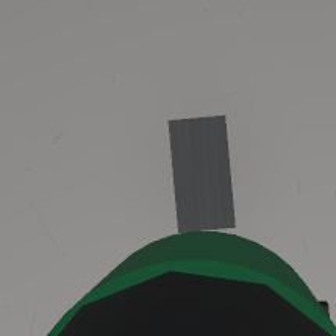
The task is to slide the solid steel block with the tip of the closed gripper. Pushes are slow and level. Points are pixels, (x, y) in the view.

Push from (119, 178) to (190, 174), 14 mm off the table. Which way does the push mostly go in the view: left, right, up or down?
right

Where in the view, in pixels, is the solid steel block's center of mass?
(203, 173)

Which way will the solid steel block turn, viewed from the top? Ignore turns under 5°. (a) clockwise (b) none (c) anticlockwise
b
